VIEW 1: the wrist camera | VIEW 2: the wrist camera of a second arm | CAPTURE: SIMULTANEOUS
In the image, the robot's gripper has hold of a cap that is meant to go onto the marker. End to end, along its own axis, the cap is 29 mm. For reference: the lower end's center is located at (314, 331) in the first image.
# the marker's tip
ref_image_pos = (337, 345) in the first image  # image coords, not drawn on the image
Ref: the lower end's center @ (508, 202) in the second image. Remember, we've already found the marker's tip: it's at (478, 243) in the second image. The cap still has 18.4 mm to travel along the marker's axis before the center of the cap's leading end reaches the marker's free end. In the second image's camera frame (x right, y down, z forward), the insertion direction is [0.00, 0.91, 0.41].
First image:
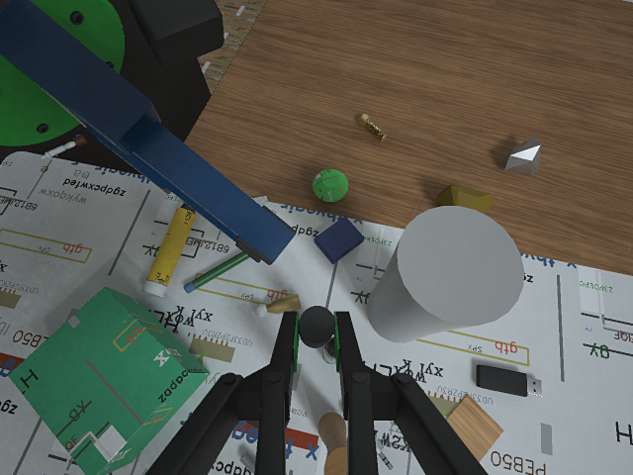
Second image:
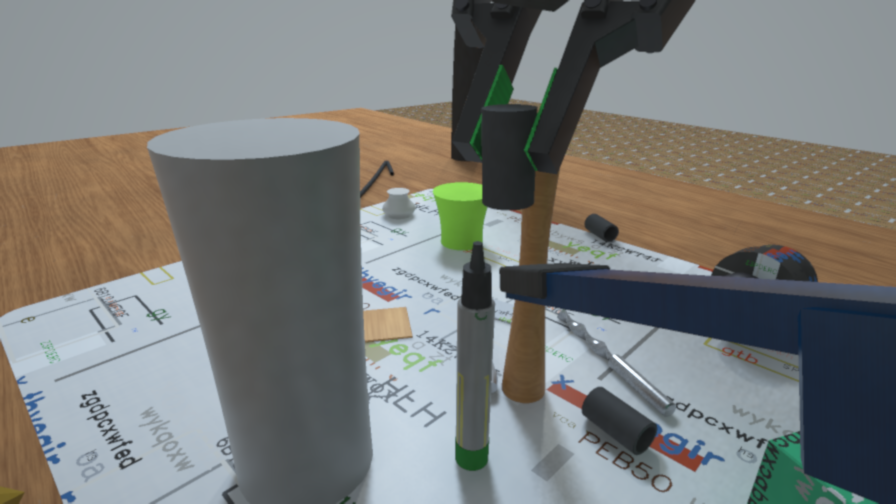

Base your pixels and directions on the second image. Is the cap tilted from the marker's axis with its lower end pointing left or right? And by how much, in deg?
2° right
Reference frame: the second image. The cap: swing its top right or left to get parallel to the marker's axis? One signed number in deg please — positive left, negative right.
-2
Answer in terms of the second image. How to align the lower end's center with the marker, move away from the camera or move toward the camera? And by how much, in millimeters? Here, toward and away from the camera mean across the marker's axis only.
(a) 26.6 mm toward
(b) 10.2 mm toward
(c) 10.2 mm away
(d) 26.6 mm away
c
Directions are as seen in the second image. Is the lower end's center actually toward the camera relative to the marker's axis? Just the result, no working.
yes
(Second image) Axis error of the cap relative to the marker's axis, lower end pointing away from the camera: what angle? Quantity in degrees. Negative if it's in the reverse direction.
-1
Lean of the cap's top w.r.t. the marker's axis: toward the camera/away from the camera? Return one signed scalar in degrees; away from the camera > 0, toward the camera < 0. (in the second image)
+1
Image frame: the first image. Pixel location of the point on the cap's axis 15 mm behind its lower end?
(316, 328)
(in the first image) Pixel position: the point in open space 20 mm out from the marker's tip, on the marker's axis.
(340, 341)
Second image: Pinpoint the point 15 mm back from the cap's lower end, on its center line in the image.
(508, 154)
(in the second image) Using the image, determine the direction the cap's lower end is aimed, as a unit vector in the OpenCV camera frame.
[0.03, 0.92, 0.39]
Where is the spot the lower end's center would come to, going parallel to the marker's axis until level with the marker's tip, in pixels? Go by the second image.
(505, 256)
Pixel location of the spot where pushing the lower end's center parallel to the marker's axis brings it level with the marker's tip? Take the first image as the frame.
(315, 335)
